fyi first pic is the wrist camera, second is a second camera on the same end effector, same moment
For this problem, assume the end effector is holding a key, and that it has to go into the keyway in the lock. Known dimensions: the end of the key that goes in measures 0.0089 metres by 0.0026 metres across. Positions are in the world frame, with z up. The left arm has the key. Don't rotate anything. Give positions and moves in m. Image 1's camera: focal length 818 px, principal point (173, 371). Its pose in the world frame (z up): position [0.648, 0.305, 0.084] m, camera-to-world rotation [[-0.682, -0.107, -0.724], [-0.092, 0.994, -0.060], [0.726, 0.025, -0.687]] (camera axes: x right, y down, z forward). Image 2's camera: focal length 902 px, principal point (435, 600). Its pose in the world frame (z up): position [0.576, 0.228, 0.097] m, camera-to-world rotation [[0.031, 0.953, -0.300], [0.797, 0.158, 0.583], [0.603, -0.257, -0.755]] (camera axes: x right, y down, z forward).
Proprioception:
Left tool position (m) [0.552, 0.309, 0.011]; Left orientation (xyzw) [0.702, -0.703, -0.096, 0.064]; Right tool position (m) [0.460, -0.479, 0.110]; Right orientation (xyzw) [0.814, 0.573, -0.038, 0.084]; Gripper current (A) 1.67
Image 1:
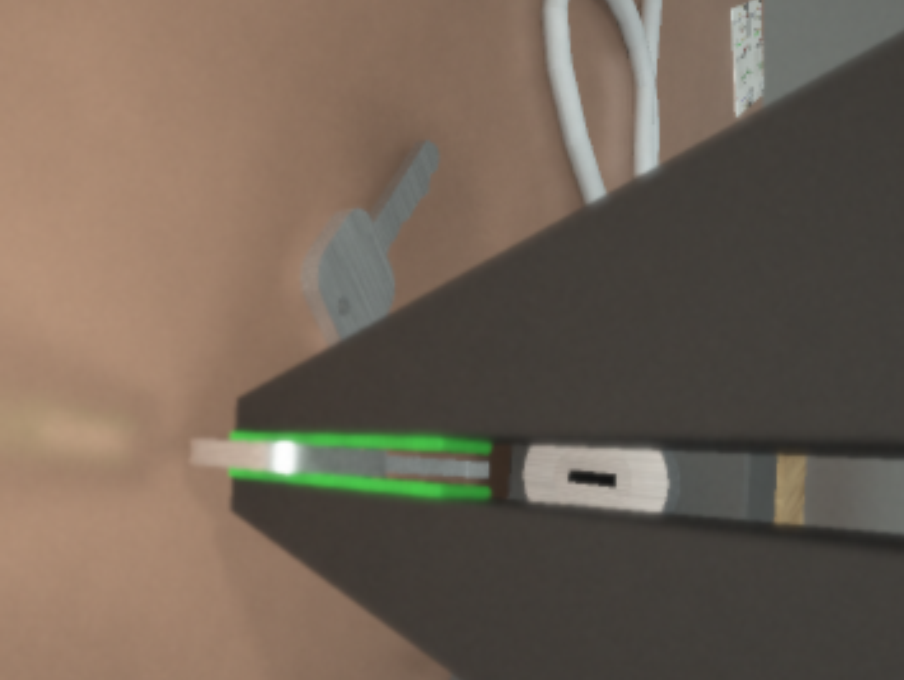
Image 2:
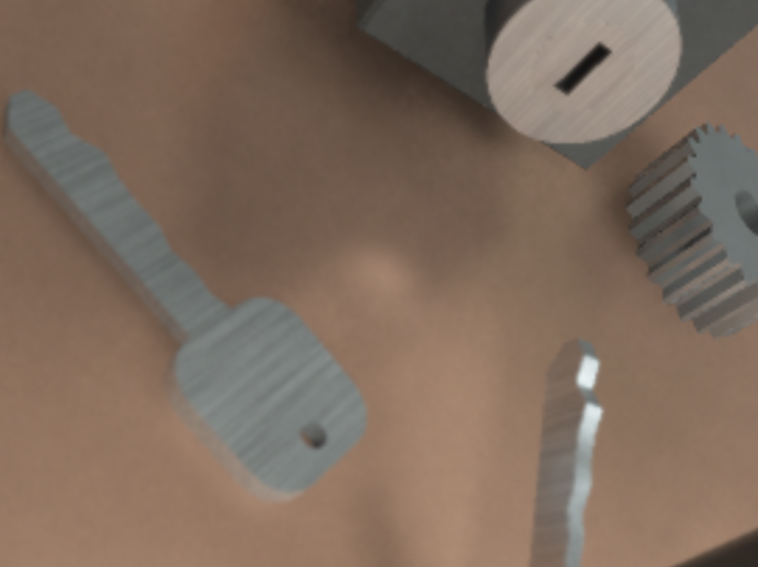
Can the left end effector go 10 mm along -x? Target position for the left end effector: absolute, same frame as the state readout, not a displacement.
[0.542, 0.309, 0.011]
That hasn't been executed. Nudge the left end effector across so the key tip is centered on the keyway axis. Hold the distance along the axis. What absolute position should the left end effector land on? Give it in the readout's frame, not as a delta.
[0.552, 0.309, 0.016]
